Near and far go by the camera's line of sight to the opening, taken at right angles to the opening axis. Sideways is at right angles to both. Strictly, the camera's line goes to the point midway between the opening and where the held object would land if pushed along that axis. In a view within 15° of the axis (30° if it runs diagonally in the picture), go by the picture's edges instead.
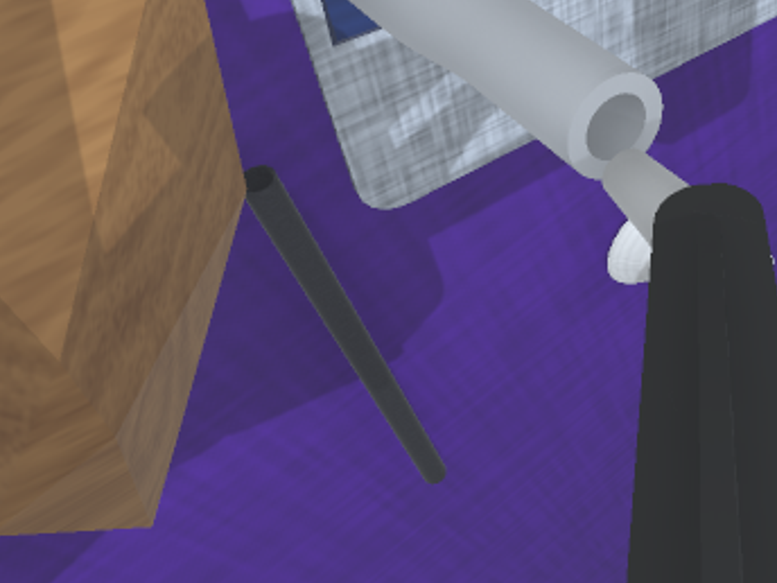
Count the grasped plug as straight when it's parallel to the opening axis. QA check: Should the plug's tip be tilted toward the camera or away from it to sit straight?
The tip should be tilted 4° toward the camera.
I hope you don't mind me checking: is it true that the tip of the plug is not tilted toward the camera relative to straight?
Yes
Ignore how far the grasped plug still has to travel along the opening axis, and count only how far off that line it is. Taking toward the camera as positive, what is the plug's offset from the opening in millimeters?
-7 mm
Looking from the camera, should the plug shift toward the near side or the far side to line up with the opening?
Near side
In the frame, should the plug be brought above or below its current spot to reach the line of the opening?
Above
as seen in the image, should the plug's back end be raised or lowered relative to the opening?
it should be raised.
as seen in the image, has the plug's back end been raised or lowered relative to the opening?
it's been lowered.
